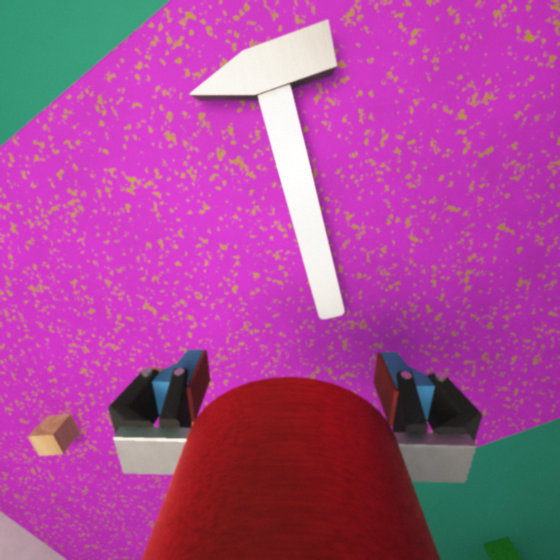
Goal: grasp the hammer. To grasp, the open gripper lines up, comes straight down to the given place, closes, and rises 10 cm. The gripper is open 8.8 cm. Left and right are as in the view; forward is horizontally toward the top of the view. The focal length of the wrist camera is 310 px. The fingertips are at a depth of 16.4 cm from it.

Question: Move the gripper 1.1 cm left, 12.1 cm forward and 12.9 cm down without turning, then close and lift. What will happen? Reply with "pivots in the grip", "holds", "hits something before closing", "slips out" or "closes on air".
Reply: holds
